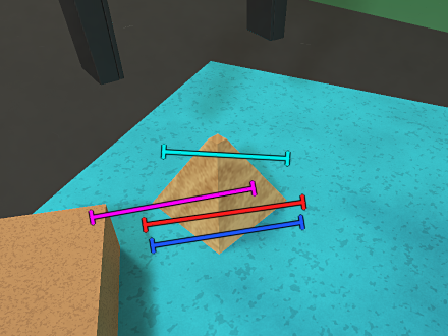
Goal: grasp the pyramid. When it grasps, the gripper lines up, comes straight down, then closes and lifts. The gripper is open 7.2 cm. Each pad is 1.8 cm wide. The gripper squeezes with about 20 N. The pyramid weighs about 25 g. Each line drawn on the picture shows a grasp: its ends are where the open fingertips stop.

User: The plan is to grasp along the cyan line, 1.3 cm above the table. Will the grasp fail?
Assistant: Yes
